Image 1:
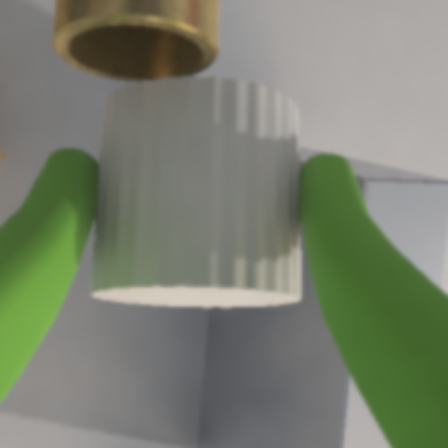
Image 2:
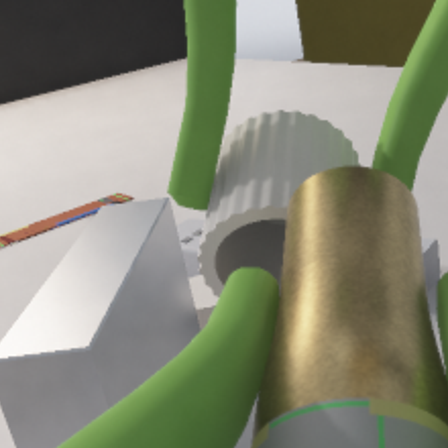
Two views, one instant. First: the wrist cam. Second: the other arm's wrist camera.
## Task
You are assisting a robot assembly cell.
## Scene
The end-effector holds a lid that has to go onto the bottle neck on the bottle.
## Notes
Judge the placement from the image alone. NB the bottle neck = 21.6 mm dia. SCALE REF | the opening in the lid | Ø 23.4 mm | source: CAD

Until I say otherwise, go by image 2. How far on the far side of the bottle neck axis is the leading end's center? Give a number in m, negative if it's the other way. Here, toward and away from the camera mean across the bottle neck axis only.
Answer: 0.0149

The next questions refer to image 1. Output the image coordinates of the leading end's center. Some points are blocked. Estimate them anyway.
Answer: (201, 111)

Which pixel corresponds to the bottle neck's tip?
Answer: (135, 53)

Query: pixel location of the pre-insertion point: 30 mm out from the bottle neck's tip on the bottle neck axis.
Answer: (122, 287)

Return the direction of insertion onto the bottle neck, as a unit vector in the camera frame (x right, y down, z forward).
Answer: [0.02, -0.95, 0.30]

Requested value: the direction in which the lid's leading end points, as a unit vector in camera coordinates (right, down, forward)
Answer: [0.02, -0.95, 0.30]

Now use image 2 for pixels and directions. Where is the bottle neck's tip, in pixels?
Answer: (352, 215)

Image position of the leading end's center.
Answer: (281, 267)

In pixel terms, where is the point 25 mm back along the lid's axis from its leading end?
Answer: (288, 178)

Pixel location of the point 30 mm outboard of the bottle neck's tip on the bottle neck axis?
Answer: (351, 111)

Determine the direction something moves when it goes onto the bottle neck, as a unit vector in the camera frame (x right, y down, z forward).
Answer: [0.03, 0.70, -0.72]

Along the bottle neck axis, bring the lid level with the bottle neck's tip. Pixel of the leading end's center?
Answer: (280, 275)

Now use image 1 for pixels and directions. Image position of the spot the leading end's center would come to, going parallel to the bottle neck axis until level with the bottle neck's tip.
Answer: (201, 99)

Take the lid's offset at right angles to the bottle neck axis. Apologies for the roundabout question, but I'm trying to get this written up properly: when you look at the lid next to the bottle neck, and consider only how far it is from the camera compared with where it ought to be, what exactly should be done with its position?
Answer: Move it closer to the camera

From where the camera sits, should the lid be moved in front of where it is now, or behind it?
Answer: in front
